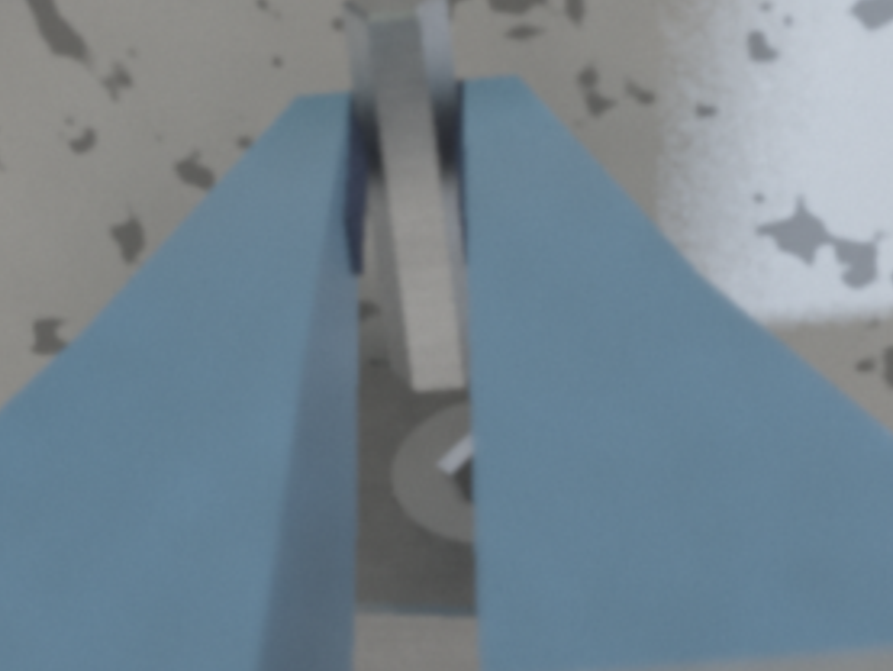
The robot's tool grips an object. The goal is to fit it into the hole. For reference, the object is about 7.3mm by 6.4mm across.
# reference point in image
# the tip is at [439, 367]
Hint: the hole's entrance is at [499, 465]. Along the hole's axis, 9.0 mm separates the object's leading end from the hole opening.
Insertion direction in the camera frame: [0.10, 0.93, 0.36]
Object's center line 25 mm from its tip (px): [402, 73]
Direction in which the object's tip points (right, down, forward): [0.10, 0.93, 0.36]
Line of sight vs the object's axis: 54°
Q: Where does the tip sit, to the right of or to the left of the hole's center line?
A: Left
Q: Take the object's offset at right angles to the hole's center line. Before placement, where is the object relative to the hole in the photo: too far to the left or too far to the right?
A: It's too far to the left.
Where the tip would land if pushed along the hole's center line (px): [451, 463]
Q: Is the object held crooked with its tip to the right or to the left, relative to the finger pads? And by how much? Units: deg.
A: 0°
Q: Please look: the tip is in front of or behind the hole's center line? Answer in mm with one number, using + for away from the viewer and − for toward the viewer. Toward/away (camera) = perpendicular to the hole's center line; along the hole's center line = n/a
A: +0.9
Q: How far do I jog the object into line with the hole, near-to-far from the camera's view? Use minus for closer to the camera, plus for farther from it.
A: -0.9 mm
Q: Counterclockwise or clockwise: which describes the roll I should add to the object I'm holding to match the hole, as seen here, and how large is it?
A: Clockwise, 9°.
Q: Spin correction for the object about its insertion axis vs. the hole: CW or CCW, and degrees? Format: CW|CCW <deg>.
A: CW 9
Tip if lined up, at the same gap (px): [488, 368]
